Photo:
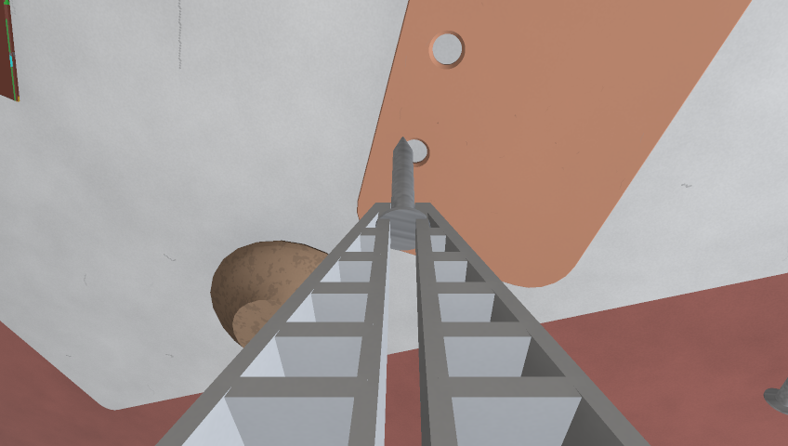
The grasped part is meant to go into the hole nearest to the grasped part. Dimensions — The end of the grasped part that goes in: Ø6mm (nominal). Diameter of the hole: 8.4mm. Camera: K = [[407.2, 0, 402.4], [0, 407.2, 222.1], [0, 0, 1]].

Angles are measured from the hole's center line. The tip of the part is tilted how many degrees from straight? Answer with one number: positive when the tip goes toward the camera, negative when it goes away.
+8°

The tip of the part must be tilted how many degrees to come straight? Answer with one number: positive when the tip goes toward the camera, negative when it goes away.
-8°

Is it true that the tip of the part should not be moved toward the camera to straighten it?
Yes

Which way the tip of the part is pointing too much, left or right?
It points too much to the left.

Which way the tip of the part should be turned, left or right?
It should be turned to the right.

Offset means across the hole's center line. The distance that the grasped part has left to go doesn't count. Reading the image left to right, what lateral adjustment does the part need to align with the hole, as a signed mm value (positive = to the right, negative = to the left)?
+5 mm

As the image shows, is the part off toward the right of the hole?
No

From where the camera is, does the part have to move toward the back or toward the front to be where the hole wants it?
back

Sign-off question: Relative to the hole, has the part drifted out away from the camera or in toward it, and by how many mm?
In toward the camera, 4 mm

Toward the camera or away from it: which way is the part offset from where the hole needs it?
Toward
